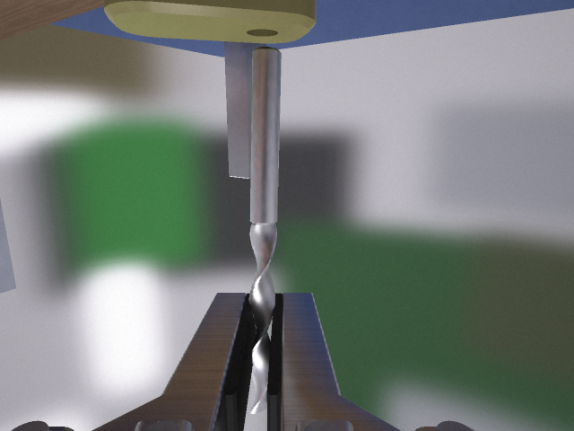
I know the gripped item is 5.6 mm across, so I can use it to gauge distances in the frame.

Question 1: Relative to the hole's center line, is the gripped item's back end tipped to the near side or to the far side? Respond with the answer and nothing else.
near side
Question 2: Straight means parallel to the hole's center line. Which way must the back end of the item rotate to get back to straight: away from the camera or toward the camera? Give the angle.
Away from the camera, 5°
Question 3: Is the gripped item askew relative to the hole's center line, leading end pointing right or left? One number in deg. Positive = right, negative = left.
2
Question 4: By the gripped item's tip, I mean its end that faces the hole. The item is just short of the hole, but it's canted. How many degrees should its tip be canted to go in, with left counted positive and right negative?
+2°
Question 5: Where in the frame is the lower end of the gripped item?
(267,50)
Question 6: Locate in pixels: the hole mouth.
(262,32)
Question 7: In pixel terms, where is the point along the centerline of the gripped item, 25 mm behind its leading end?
(264,181)
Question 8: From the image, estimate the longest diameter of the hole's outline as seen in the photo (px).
31
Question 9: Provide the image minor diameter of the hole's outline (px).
7
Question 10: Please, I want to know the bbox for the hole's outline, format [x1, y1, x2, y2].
[246, 29, 278, 36]
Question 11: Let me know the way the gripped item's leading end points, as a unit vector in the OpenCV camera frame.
[0.03, -0.99, -0.15]
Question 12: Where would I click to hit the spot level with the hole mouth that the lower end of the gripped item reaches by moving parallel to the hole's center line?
(266,33)
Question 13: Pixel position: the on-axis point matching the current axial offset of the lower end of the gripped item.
(262,49)
